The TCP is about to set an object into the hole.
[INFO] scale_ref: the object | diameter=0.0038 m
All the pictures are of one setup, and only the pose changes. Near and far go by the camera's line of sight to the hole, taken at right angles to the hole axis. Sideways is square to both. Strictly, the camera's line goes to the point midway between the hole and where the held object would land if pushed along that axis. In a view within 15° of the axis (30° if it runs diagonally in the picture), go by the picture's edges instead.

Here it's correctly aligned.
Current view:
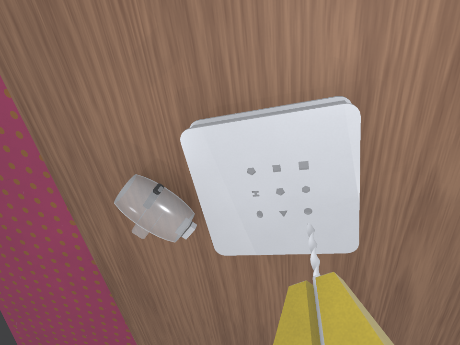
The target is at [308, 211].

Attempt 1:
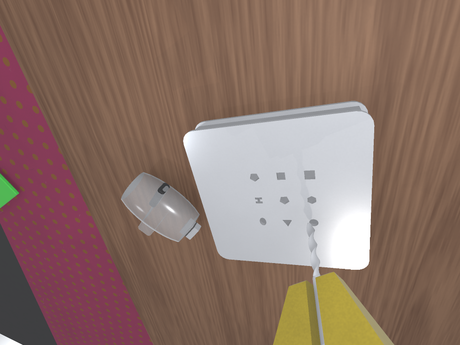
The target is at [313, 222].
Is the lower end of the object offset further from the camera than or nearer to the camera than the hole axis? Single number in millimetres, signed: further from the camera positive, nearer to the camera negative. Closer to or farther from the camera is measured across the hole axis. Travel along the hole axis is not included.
-0.3
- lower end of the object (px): [310, 225]

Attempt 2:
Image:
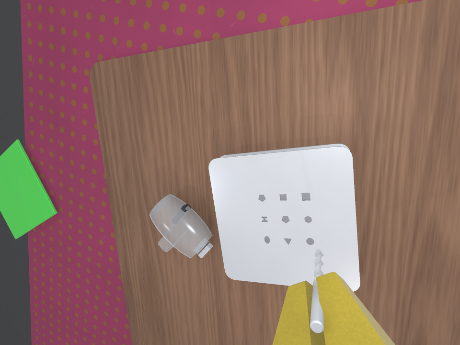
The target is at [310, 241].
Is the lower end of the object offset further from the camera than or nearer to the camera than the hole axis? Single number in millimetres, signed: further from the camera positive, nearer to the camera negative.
-6.0
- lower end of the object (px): [319, 252]

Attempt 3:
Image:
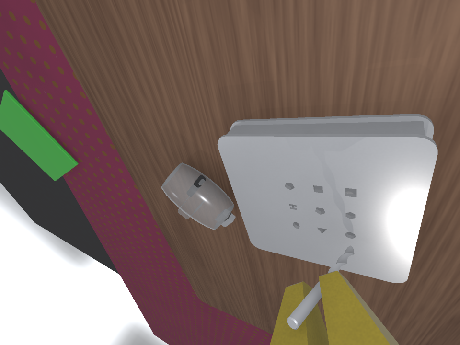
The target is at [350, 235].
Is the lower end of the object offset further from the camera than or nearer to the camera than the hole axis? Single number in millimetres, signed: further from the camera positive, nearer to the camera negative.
3.1
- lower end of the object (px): [351, 249]

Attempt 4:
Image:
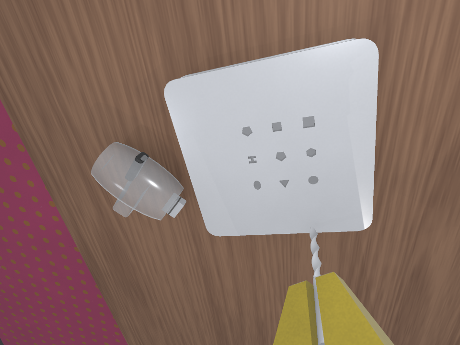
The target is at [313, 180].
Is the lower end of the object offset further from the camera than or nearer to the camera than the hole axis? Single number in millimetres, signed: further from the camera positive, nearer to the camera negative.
25.7
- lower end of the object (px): [313, 229]

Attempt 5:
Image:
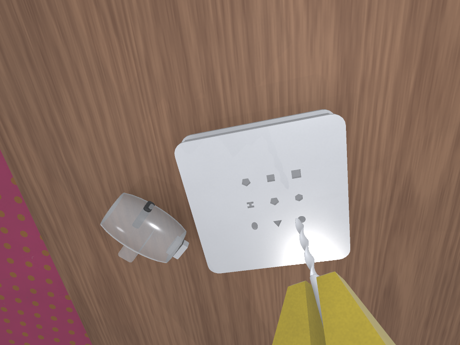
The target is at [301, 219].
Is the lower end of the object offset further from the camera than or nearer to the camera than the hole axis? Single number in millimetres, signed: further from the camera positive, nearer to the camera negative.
-8.5
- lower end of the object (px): [298, 220]

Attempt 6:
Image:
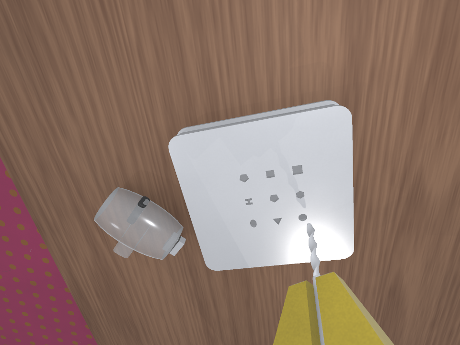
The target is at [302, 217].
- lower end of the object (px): [310, 225]

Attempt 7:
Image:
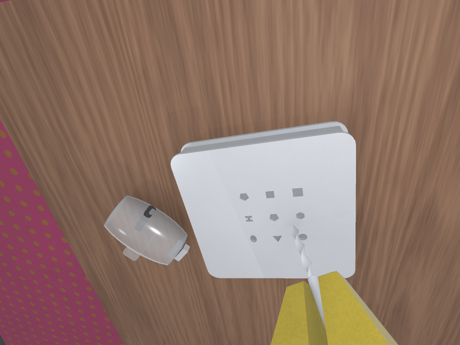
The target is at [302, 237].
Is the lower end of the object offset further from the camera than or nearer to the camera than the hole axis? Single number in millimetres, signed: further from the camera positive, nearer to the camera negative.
-8.7
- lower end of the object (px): [292, 226]
